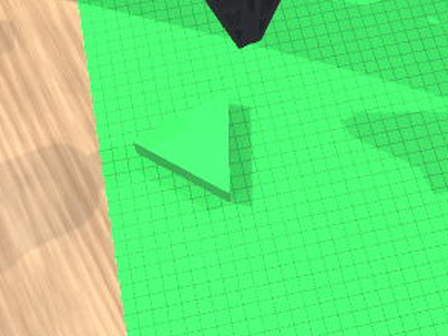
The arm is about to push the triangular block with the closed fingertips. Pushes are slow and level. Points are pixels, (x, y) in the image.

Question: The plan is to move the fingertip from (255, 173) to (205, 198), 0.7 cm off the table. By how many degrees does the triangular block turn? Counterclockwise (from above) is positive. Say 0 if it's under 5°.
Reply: -37
